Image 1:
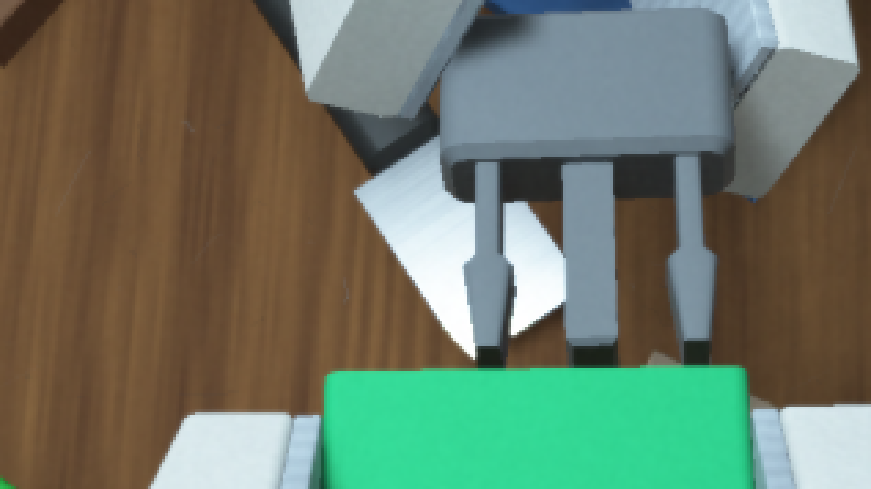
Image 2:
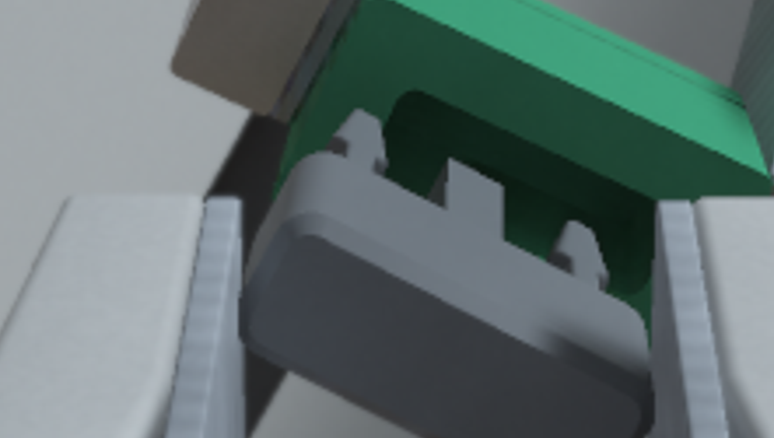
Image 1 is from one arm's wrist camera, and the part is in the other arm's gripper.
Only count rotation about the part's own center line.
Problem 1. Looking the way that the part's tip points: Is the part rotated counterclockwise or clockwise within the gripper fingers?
Clockwise

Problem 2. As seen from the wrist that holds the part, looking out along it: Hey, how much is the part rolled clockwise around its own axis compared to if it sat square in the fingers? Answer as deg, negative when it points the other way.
+28

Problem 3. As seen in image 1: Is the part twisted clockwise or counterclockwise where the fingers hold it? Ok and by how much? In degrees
28° counterclockwise

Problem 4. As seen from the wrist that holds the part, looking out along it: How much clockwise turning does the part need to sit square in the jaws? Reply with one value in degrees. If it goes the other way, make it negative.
-28
